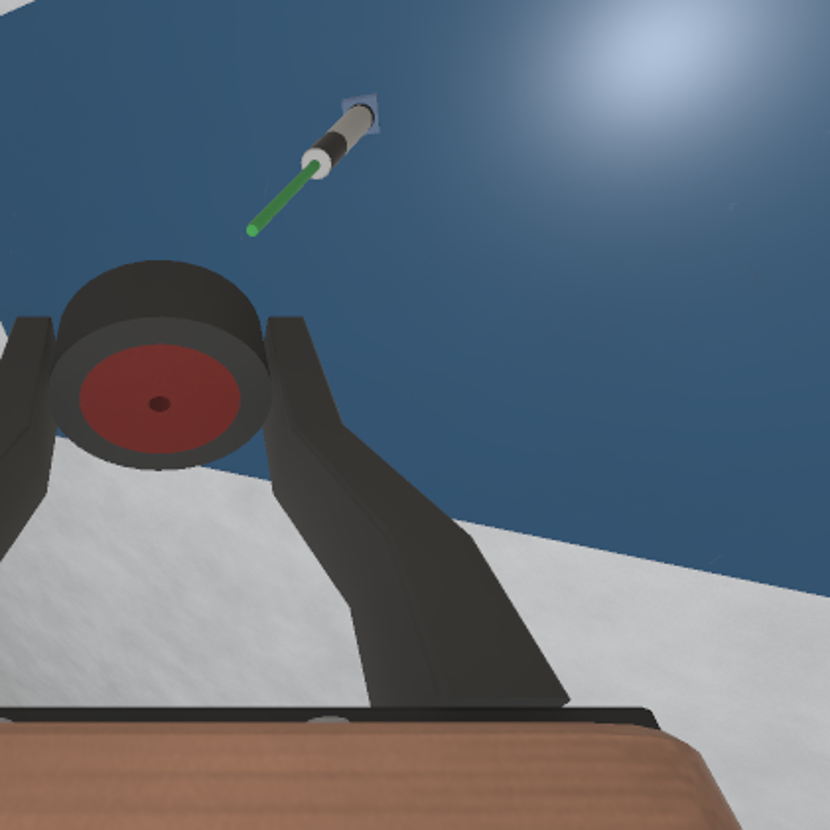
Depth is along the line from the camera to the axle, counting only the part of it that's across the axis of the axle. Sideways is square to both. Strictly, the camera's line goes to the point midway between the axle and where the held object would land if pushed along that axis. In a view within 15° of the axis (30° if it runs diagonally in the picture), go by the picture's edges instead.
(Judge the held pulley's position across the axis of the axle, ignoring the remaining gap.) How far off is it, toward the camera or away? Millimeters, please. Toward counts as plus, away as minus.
-2.9 mm
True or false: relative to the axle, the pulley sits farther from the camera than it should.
True
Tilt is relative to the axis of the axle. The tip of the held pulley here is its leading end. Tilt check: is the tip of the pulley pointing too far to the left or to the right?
left
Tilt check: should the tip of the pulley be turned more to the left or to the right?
right
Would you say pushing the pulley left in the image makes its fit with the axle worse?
No
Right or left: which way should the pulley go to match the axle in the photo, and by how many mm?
Left, 2.7 mm
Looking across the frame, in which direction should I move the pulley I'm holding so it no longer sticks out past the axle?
To the left.
